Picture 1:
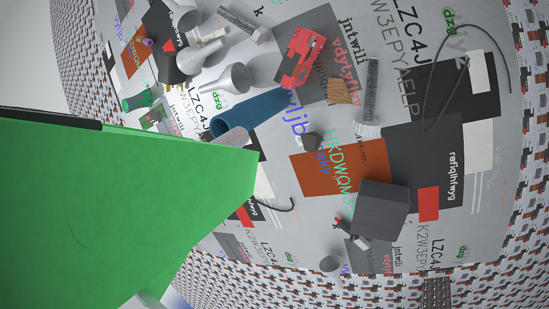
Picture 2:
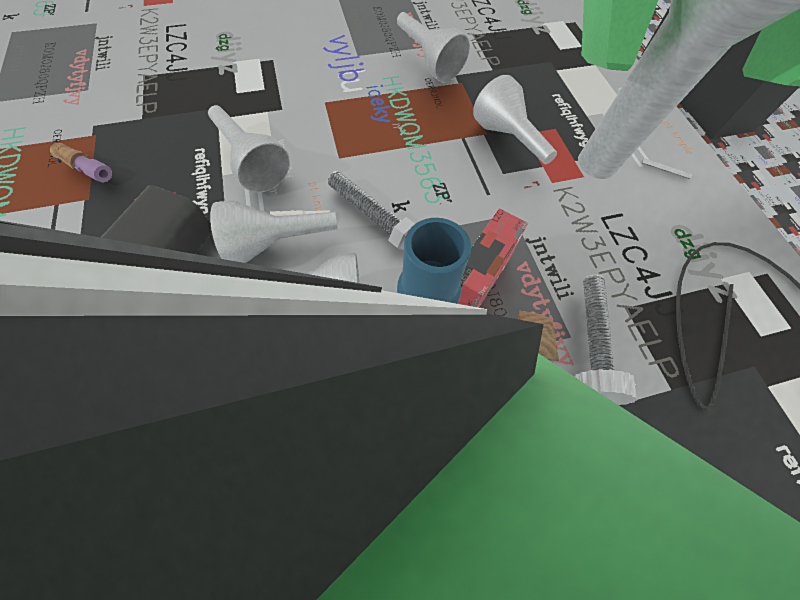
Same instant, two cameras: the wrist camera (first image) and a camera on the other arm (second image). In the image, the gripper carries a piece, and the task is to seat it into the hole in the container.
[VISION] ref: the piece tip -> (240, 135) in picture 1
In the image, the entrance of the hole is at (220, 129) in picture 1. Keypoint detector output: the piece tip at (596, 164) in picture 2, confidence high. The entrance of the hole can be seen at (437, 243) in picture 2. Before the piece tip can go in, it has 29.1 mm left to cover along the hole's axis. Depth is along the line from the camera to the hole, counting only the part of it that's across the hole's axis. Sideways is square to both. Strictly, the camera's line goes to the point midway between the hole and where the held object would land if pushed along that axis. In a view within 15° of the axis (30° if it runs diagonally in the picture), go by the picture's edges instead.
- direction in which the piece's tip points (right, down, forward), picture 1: [0.36, -0.43, 0.83]
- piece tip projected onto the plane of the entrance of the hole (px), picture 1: (266, 119)
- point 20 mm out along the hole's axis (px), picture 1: (202, 139)
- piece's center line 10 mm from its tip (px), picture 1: (230, 142)

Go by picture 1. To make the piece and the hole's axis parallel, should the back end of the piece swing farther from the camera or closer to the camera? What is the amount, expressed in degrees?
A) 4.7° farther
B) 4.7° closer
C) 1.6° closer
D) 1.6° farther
A

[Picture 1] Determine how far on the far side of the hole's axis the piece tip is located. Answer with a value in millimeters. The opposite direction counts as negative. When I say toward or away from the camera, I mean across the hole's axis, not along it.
-41
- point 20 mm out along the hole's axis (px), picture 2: (445, 204)
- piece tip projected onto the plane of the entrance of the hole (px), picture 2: (555, 227)
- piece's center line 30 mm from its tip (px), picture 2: (678, 56)
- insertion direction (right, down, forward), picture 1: [0.44, -0.42, 0.79]

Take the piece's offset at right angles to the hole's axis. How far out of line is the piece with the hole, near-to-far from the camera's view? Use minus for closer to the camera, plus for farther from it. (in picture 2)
+24 mm

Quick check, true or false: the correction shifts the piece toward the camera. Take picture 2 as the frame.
True
